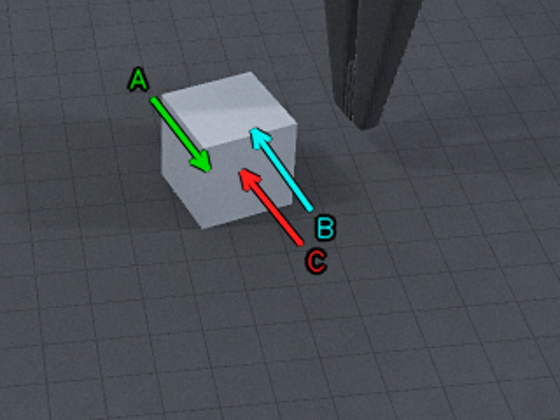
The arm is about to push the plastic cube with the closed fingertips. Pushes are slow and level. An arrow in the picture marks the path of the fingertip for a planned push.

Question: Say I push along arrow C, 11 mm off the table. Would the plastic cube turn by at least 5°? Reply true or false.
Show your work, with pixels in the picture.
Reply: The push goes from [300, 243] to [243, 172].
In the picture, it goes mostly up.
The center of mass is at [227, 149].
The push's line passes through the center of mass.
Pushing up, through the center of mass, slides it with almost no turn.
Answer: false
